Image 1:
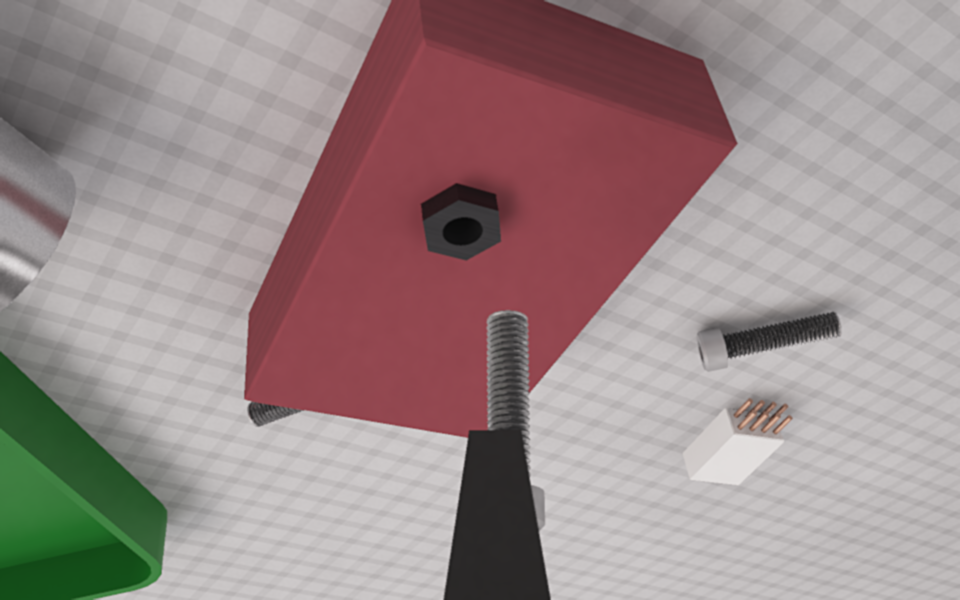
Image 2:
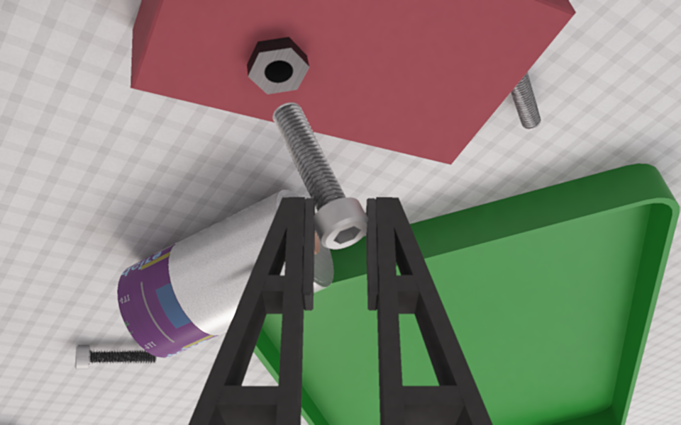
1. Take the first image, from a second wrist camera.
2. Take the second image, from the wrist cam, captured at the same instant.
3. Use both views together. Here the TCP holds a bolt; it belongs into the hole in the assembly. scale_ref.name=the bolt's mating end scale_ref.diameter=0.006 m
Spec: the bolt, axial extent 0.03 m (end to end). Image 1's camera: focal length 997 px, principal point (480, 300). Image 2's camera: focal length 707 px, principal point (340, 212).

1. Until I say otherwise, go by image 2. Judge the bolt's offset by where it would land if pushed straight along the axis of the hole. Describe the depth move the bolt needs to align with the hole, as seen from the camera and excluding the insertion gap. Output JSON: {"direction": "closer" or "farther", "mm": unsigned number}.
{"direction": "farther", "mm": 5}
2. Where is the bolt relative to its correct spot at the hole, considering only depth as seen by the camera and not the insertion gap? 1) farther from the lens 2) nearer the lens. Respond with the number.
2
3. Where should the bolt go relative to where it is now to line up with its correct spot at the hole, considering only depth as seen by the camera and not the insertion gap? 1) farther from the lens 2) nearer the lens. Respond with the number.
1
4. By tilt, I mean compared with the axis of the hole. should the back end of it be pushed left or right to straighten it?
left
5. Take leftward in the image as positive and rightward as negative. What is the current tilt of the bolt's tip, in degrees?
13°
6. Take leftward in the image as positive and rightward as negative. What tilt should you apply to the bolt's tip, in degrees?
-13°
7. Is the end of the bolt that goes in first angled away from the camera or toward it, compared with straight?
toward
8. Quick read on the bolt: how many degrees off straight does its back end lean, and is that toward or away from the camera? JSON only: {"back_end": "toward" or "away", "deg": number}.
{"back_end": "away", "deg": 7}
